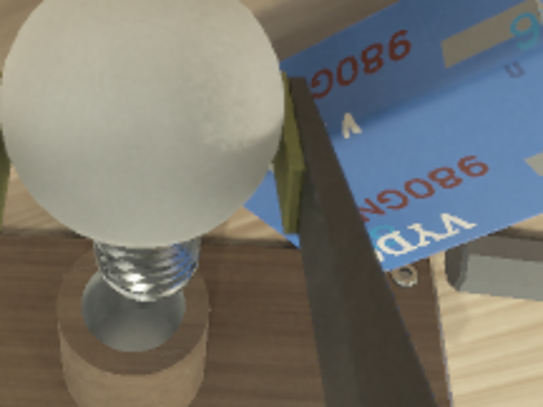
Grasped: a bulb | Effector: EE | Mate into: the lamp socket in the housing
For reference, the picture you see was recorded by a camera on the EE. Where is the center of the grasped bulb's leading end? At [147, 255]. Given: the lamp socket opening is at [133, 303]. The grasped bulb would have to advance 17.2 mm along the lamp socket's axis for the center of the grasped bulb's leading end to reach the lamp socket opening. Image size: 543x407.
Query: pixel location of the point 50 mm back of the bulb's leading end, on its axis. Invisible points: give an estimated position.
[139, 48]
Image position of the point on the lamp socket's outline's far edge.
[133, 258]
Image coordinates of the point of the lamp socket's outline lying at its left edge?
[81, 304]
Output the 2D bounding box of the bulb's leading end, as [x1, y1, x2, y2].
[99, 213, 195, 299]
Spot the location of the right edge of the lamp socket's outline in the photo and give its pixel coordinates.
[184, 303]
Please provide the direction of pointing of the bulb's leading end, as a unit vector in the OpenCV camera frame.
[0.02, 0.69, 0.73]
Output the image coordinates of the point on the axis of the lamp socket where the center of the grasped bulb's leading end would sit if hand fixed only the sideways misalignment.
[132, 248]
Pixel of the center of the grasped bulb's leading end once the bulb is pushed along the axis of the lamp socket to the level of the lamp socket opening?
[147, 310]
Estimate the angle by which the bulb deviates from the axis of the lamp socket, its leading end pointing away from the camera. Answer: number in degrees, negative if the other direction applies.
1
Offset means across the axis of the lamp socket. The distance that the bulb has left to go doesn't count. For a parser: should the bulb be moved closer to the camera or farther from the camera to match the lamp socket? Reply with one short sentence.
It should be moved farther from the camera.
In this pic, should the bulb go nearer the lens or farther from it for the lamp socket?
Farther
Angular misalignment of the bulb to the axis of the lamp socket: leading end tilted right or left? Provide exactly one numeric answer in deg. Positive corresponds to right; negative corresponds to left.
1
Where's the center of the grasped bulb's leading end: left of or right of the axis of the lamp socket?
right
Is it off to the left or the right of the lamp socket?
right
